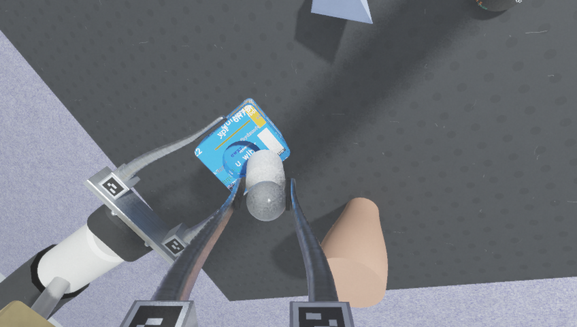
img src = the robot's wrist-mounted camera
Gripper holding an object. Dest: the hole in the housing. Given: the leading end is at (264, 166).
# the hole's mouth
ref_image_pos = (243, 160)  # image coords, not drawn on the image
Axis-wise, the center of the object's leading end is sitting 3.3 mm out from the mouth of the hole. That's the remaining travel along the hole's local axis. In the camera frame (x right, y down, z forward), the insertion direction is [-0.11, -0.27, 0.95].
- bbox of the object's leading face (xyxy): [247, 150, 281, 181]
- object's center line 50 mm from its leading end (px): (266, 207)

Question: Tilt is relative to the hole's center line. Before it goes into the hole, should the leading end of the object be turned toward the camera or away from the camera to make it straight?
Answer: away
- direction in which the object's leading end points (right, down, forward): [-0.09, -0.40, 0.91]

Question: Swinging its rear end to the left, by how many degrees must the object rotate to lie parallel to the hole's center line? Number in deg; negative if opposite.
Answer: -1.2
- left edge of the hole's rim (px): (222, 161)

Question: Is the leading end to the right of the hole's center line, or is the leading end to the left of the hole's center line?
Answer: right

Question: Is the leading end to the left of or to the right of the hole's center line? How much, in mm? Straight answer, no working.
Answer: right, 13.8 mm
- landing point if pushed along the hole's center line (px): (264, 164)
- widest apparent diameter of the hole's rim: 42 px
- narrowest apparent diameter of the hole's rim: 39 px
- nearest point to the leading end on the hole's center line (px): (243, 162)

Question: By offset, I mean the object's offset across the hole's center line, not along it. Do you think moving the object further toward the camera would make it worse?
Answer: No

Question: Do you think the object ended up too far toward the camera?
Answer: No
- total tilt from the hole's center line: 7.8°
